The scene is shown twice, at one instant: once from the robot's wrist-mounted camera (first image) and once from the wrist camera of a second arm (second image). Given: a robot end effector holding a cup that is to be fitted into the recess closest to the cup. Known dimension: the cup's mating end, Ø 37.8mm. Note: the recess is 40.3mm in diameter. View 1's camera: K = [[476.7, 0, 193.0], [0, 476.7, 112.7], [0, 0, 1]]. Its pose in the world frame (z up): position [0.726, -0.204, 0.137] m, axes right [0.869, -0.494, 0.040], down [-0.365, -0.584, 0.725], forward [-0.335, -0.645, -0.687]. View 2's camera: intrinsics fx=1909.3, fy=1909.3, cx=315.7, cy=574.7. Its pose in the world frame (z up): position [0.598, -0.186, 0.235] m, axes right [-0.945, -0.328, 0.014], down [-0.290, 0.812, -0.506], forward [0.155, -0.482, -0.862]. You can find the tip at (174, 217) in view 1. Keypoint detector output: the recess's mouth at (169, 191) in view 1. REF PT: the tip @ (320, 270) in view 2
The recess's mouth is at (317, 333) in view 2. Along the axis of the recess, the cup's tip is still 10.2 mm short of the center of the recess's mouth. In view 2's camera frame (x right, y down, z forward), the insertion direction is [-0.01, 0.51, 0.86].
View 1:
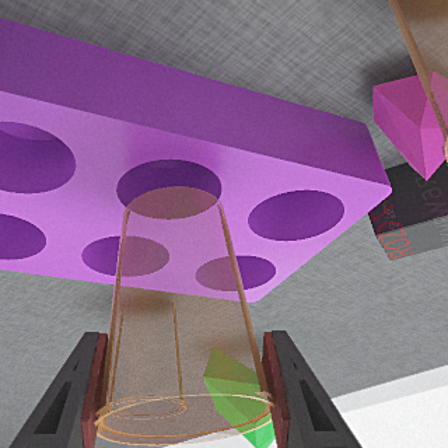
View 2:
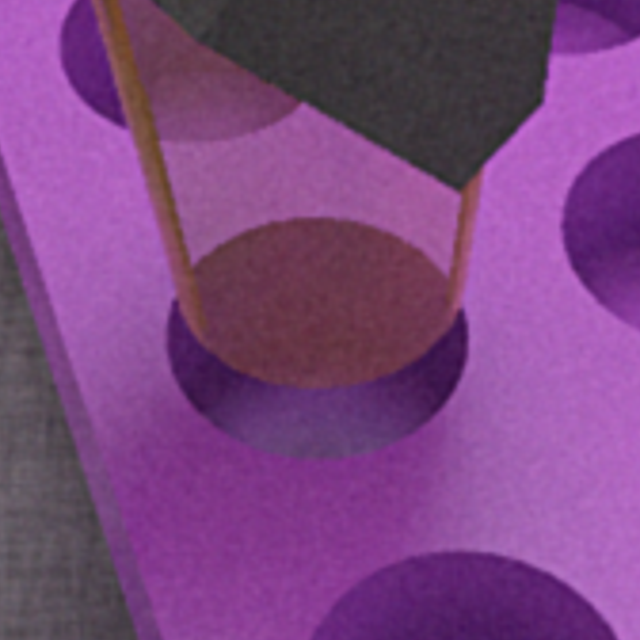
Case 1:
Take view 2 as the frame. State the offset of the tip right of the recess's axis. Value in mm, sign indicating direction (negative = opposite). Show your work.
Tip at (320, 270), recess at (317, 333)
Gap along the axis ≈ 10.2 mm
Pushed straight in, it lands at (319, 319)
Its miss has a component of 1.6 px right
Scale that way ≈ 7.52 px/mm
Offset = 1.6 / 7.52 = 0.2 mm
Answer: 0.2
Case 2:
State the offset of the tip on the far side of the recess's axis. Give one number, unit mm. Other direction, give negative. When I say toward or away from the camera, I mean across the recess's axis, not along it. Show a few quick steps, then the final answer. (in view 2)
View 2: tip at (320, 270), recess at (317, 333)
View 1: tip at (174, 217), recess at (169, 191)
Let g be the gap along the axis, d the offset away from view 2's camera, and s the offset to the right in view 2
s ≈ 0.2 mm
In view 2 it looks 8.1 mm out along the axis: 0.61 g + 0.79 d = 8.1
In view 1 it looks 1.6 mm across the axis (right is positive): 0.76 d - 0.65 s = 1.6
Solving: g = 10.3 mm, d = 2.3 mm
Answer: 2.3
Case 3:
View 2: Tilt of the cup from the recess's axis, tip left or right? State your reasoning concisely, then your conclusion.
Tip at (320, 270)
20 mm back along its center line: (314, 161)
If it were straight, that would be at (323, 162)
The difference has a component of 9.1 px left
At about 8.35 px/mm, that's 9.1 / 8.35 = 1.1 mm
Its back end leans asin(1.1 / 20) = 3° that way, so its tip points right
Answer: Right
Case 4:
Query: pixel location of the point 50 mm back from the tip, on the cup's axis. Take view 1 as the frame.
(182, 361)
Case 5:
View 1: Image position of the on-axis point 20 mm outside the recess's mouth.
(169, 239)
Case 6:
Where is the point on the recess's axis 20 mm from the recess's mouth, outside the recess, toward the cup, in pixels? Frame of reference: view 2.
(320, 233)
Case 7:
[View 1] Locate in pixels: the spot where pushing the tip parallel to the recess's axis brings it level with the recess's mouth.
(173, 194)
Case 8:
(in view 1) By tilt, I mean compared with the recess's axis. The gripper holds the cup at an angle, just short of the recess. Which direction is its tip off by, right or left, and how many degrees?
Left, 2 degrees
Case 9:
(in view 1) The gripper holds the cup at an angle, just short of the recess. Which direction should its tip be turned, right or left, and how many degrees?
Right, 2 degrees
